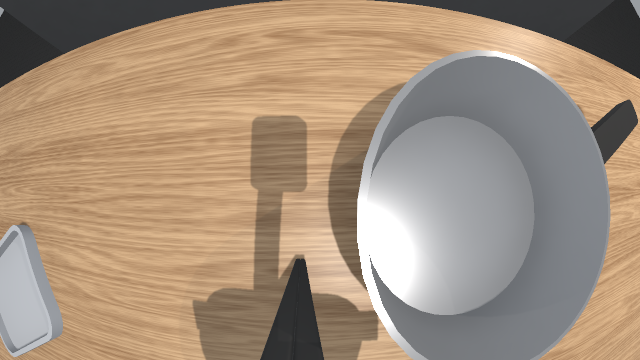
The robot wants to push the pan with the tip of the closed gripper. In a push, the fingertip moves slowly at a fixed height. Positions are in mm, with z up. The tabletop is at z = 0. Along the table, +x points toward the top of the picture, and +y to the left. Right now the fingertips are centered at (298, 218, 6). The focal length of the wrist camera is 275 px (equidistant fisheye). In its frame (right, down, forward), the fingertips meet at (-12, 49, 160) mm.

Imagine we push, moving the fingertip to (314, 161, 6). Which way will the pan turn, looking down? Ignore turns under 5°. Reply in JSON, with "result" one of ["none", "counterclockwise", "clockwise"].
{"result": "none"}
